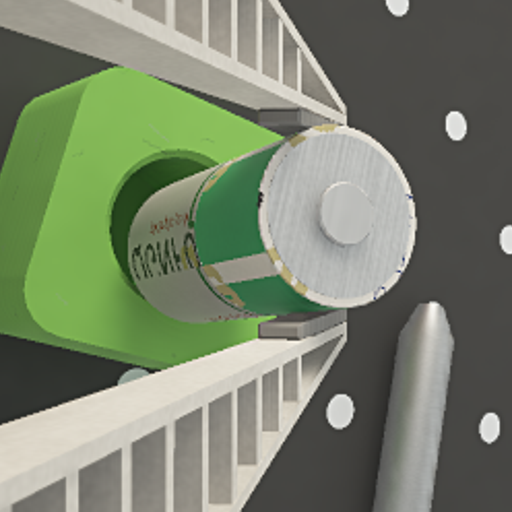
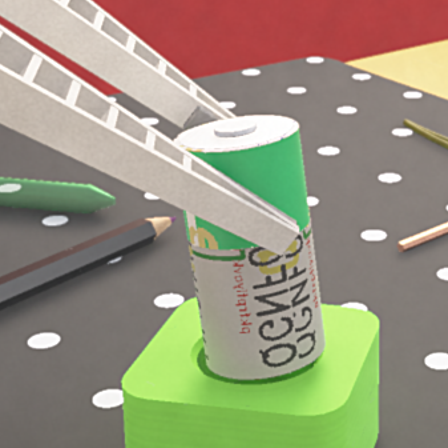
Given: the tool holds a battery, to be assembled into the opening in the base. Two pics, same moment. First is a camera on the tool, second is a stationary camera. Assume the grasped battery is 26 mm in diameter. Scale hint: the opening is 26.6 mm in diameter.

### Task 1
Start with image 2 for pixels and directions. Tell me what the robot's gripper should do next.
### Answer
Swing the battery's back end 6° right and 4° towards the camera, pivoting on its tip. Shift the battery 0.0019 m left and 0.0042 m away from the camera. Then guide it straight in.
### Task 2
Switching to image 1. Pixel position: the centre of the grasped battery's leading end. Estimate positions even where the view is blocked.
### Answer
[197, 251]
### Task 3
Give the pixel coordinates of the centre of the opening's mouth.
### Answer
[182, 228]
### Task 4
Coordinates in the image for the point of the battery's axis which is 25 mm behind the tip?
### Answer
[260, 235]
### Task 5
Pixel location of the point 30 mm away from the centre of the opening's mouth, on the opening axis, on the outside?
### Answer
[277, 219]
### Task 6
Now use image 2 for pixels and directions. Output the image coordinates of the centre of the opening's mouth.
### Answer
[257, 350]
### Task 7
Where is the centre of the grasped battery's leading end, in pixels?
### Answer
[266, 352]
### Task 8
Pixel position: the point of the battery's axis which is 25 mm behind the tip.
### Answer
[251, 244]
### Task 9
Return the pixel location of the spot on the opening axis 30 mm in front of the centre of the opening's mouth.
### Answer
[254, 224]
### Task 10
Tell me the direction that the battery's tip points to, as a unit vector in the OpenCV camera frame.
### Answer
[0.10, 0.97, 0.23]
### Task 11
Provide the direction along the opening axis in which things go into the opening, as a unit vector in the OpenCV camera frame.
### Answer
[-0.02, 0.96, 0.28]
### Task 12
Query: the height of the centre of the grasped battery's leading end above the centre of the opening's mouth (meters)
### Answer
0.0016 m
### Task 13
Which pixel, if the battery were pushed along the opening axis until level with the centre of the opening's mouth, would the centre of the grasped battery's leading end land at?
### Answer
[266, 359]
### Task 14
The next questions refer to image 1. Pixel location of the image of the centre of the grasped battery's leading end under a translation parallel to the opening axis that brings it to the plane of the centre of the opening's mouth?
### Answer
[192, 251]
